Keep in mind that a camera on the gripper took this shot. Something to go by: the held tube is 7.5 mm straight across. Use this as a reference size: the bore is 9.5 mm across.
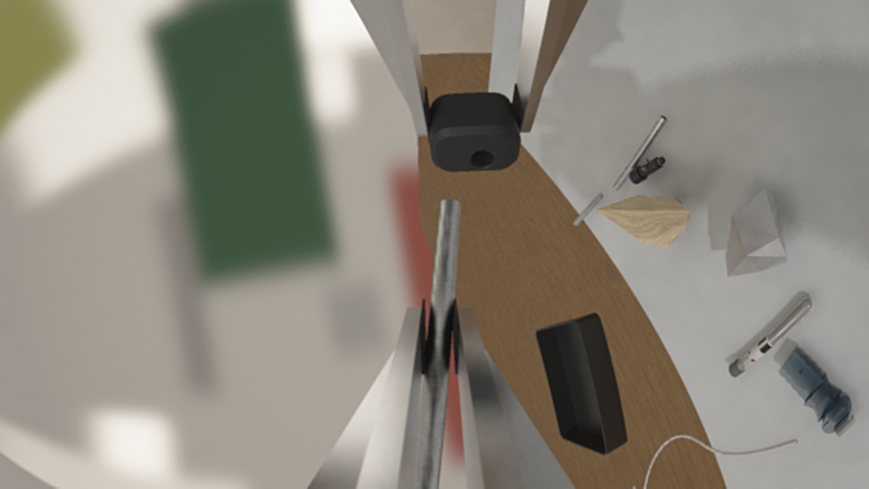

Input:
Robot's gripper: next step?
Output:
Swing the held tube's tail end 5 degrees right, pivoting on its tip. Shift the held tube 13 mm right and 2 mm to the near side. Then slide it straight in.
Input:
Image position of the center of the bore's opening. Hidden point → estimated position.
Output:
(482,159)
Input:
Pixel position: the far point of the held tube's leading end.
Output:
(451,211)
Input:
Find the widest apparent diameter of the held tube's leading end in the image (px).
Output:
21
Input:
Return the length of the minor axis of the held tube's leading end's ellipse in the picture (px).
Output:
12
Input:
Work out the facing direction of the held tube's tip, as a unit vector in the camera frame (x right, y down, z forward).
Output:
[0.09, -0.88, 0.46]
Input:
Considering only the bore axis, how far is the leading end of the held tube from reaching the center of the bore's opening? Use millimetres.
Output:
18 mm
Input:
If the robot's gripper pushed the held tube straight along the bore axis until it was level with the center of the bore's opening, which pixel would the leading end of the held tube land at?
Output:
(448,166)
